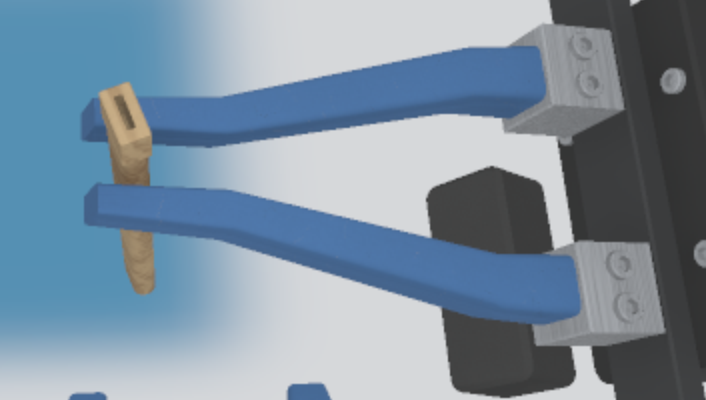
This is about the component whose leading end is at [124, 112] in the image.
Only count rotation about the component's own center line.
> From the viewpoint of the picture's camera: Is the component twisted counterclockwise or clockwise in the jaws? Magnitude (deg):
counterclockwise, 18.2°

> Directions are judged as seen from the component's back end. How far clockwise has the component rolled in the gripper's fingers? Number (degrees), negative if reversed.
18.2
